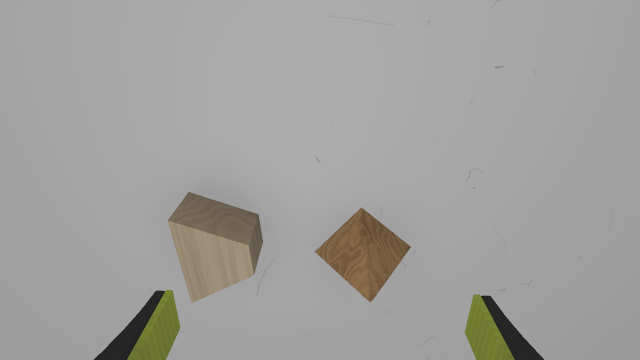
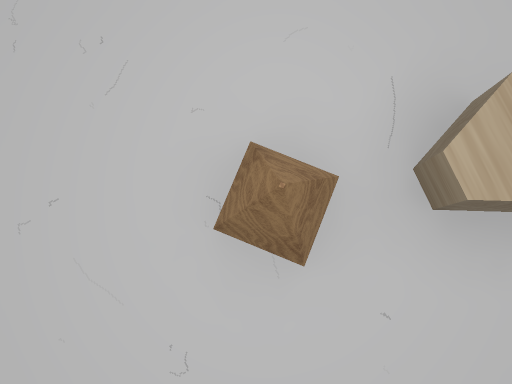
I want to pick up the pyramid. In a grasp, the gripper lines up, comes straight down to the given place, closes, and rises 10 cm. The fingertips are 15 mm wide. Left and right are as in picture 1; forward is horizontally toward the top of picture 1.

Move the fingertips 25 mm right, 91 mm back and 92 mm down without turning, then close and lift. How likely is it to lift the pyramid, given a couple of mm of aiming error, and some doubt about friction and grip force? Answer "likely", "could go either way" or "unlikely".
unlikely
